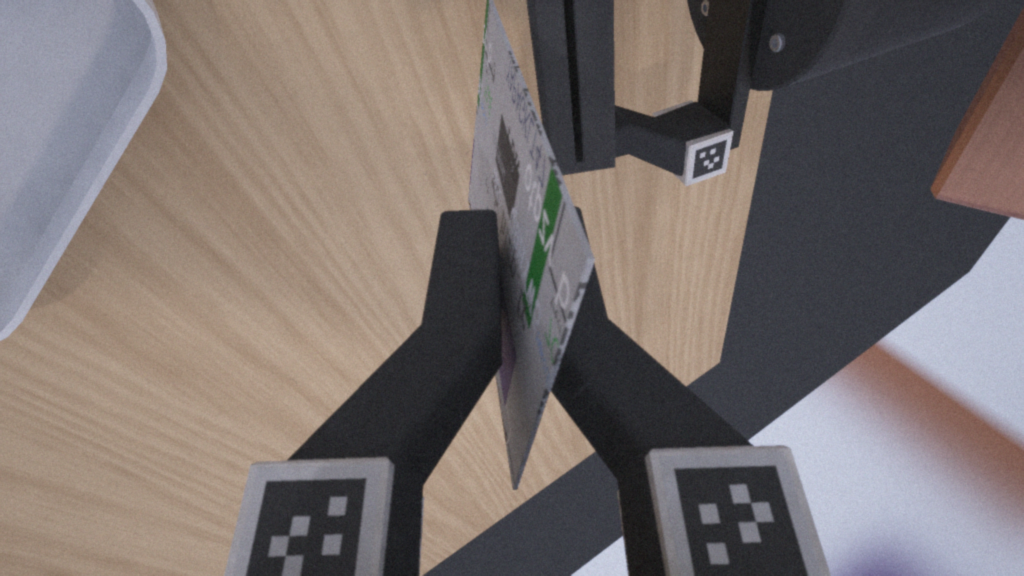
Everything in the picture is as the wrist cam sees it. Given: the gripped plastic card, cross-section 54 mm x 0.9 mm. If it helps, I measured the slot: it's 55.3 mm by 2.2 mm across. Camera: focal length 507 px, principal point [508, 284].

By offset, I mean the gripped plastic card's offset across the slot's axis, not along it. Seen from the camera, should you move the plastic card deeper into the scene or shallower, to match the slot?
Shallower

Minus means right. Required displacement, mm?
-24.8 mm

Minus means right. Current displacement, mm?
24.8 mm

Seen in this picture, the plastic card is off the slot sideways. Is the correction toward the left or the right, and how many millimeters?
Toward the right, 24.8 mm

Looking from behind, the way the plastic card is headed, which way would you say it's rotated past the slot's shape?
Clockwise.

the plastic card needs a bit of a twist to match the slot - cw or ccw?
ccw

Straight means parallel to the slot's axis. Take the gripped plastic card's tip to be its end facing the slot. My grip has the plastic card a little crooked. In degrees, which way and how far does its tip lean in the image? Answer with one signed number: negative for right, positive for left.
6.8°

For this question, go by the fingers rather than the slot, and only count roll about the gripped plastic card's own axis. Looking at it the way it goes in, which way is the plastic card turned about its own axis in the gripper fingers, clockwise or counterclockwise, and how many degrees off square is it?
9.4° clockwise

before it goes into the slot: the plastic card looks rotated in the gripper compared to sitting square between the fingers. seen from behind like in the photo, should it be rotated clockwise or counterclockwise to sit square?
counterclockwise

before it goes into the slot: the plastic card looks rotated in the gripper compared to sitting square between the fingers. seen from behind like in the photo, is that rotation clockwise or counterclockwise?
clockwise
